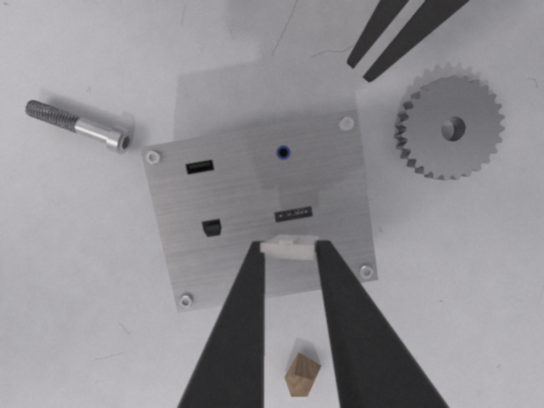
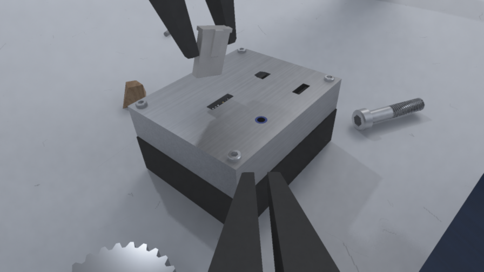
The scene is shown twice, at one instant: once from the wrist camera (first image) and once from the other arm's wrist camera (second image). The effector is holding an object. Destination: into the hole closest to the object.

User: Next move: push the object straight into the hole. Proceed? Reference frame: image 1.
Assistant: Not yet. Tilt the object's back end 14 degrees right and 6 degrees down in the image, pivoting on its tip. Turn it 9 degrees counterclockwise, as seen from its back end. Move the object 1.2 mm left and 8.7 mm up in the image. Then guide it straight in.
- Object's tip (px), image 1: (298, 240)
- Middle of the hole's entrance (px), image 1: (293, 214)
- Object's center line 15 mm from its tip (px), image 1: (292, 246)
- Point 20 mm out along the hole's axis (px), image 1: (297, 223)
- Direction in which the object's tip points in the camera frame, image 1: [0.24, -0.03, 0.97]
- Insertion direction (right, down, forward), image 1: [-0.01, -0.14, 0.99]
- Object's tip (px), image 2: (207, 74)
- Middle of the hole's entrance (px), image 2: (220, 101)
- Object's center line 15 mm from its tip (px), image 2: (211, 48)
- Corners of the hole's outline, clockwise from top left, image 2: (206, 106), (227, 93), (234, 96), (212, 110)
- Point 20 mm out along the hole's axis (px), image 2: (217, 68)
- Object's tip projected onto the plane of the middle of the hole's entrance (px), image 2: (209, 96)
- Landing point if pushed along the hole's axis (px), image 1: (295, 232)
